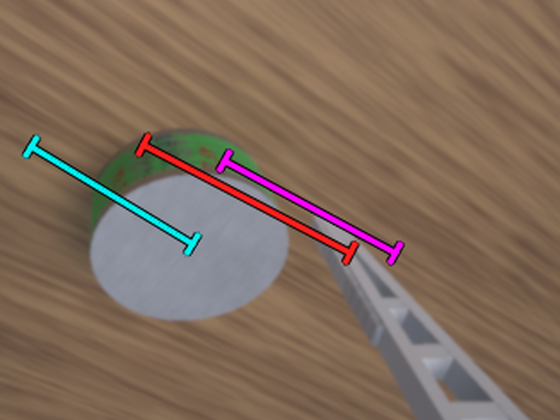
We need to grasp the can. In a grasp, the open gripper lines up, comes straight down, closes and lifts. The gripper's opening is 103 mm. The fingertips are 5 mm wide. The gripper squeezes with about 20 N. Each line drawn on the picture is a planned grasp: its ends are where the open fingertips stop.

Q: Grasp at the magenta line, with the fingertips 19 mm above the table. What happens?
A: A finger hits the can on the way in.
